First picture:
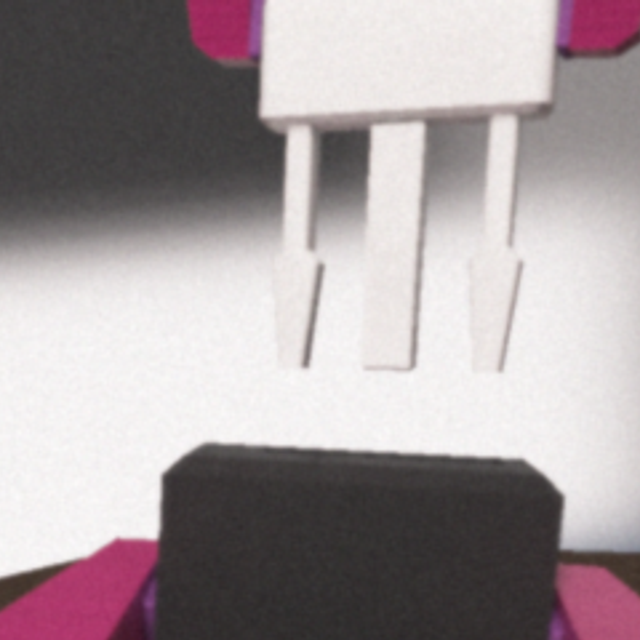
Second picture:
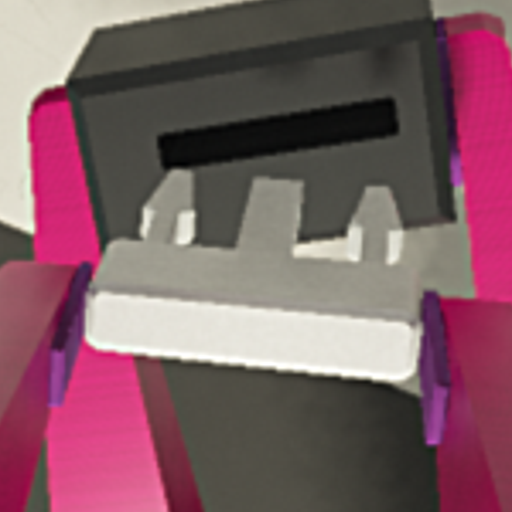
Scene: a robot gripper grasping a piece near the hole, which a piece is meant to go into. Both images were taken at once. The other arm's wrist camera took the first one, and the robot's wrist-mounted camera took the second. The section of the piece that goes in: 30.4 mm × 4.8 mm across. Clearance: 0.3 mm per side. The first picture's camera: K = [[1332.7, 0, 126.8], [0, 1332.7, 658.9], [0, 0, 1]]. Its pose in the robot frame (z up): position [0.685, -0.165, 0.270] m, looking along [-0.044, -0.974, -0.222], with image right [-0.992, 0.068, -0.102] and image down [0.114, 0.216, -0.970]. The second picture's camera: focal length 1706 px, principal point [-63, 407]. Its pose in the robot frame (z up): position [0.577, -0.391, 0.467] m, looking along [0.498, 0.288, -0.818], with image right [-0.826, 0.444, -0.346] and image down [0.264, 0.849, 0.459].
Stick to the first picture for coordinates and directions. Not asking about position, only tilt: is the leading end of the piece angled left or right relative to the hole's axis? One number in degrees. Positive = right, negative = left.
1

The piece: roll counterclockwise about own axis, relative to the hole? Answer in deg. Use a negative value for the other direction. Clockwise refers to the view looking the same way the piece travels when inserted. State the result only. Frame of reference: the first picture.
-14

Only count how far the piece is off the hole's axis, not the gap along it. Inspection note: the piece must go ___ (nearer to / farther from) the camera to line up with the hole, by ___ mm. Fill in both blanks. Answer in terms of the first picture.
Farther from, 4.8 mm
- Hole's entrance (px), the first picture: [381, 455]
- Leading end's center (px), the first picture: [388, 370]
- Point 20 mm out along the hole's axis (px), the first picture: [394, 296]
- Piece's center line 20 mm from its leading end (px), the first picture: [398, 202]
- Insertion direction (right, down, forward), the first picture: [-0.04, 0.97, 0.24]
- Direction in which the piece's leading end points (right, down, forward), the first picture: [-0.01, 0.97, 0.23]
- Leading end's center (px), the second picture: [277, 196]
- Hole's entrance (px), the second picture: [275, 135]
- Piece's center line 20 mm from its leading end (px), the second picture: [265, 253]
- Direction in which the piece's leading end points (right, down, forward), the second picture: [0.24, -0.44, 0.87]
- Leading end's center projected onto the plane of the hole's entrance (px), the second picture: [281, 169]
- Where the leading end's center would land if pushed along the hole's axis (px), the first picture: [381, 458]
